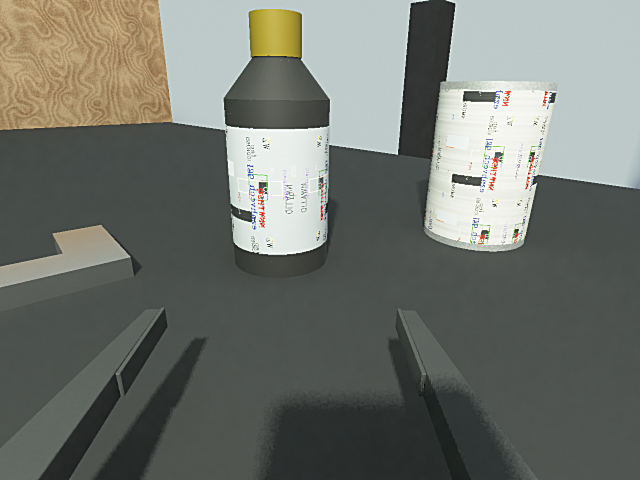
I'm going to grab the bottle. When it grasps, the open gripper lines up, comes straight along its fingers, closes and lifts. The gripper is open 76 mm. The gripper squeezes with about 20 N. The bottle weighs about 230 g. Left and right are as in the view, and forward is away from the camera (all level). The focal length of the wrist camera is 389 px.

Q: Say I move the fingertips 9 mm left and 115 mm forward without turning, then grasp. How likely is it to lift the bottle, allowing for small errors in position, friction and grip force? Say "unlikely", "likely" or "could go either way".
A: could go either way
